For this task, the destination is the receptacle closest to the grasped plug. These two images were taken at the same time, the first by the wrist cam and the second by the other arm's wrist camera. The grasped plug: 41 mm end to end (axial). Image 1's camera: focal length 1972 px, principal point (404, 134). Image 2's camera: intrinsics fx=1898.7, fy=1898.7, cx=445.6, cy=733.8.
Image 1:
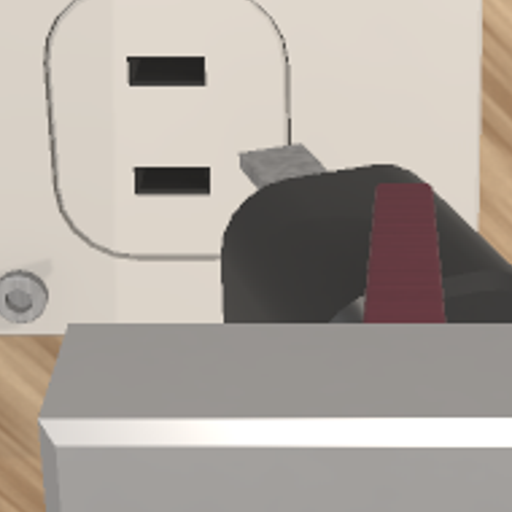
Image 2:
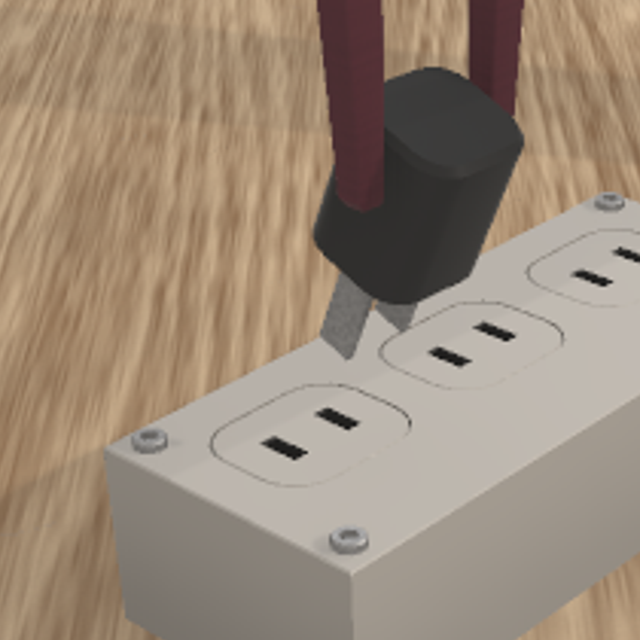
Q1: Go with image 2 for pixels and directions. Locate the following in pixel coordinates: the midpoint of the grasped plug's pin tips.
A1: (363, 334)

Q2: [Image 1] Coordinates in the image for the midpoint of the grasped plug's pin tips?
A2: (271, 214)

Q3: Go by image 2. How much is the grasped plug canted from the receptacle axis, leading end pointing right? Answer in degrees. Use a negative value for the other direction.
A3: -17

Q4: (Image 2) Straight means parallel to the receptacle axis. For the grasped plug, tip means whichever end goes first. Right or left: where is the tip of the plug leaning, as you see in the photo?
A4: left

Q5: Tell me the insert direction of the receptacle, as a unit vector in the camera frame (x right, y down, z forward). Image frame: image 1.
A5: [0.00, -0.40, 0.92]

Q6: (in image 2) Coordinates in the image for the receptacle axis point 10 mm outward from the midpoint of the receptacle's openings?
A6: (308, 379)

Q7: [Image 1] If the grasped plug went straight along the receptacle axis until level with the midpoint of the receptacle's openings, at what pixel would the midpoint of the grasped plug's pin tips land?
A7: (284, 123)

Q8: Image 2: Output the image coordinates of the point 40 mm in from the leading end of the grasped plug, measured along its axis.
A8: (439, 123)

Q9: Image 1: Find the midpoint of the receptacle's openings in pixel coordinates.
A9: (169, 126)

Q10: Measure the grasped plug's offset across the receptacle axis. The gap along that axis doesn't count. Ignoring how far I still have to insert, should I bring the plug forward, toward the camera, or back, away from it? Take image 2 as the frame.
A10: I should bring it back.

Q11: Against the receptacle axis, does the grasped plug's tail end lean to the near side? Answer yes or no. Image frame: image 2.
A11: yes

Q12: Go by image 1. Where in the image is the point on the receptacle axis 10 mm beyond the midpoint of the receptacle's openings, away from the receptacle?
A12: (158, 166)

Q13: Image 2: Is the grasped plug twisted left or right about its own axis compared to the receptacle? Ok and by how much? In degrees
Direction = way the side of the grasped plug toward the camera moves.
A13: 0 degrees

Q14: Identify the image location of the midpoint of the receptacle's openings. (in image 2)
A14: (311, 433)

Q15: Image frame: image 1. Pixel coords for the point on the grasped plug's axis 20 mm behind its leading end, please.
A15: (343, 301)

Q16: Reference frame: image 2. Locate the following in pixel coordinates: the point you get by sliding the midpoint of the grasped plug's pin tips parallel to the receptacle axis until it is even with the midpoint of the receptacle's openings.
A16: (366, 457)
